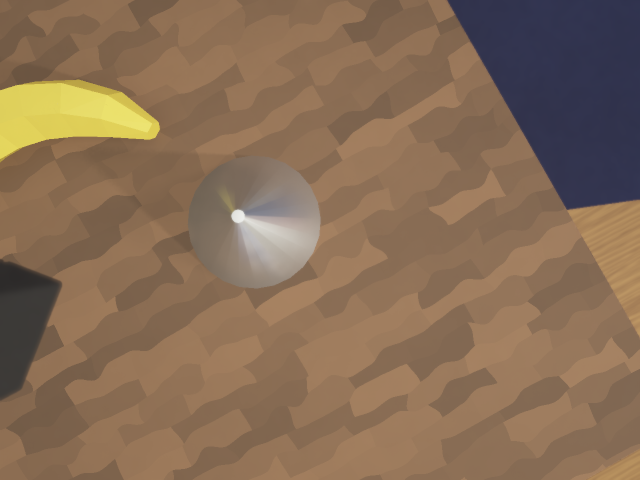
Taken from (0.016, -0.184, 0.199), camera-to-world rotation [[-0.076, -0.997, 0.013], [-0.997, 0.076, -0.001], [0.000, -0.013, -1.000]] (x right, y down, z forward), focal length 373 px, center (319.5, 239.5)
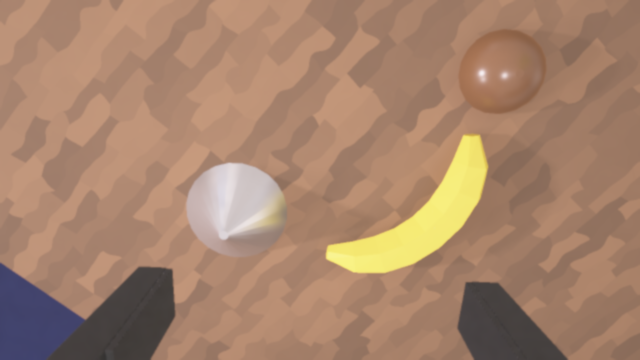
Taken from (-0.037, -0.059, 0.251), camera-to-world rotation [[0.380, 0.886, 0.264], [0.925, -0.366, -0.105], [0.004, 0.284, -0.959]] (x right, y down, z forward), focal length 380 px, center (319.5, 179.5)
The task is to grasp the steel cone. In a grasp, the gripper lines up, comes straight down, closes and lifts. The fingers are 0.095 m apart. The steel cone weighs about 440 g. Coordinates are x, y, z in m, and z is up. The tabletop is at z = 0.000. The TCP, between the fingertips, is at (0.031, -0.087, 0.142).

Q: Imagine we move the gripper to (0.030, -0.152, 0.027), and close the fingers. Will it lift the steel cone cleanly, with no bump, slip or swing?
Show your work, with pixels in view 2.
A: Open fingertips: (149, 222) and (299, 229)
Their height above the table: 0.027 m
Way in: clear.
The fingers overlap it by 0.012 m from their tips.
They meet a corner or a slope.
That's too steep for friction to hold.
Answer: No
